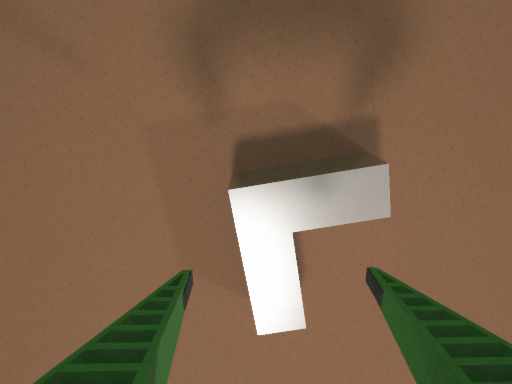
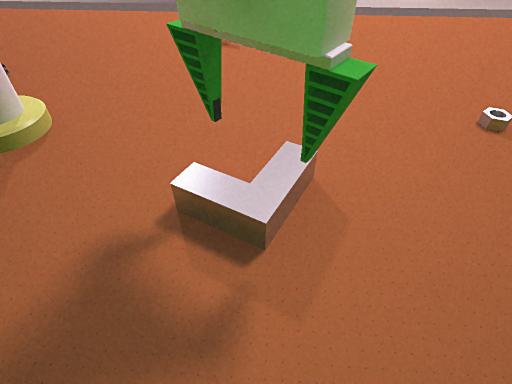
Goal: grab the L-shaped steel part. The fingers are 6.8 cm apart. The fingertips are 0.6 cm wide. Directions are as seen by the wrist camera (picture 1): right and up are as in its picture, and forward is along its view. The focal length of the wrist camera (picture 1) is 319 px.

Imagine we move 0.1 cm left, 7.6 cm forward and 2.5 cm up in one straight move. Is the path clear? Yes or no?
No
